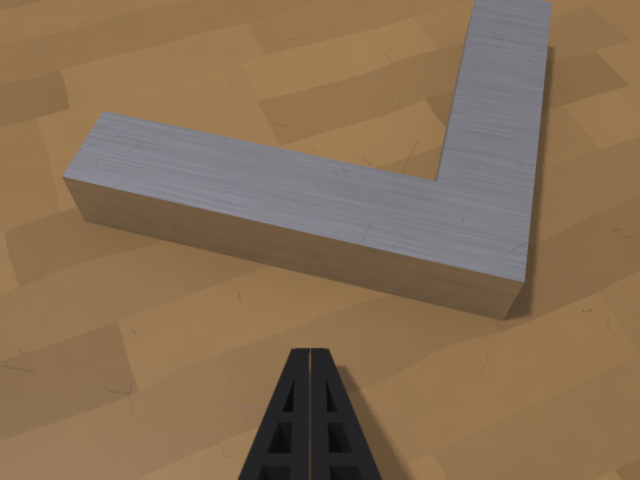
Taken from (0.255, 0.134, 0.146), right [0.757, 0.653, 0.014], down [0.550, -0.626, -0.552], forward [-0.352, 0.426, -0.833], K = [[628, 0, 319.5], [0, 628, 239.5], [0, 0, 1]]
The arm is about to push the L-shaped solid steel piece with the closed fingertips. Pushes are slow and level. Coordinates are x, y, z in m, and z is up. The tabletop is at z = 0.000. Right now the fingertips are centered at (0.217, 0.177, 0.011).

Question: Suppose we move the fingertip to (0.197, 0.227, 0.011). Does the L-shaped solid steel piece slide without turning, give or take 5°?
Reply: Yes

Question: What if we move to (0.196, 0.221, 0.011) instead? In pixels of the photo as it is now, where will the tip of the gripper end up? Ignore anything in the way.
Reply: (356, 198)
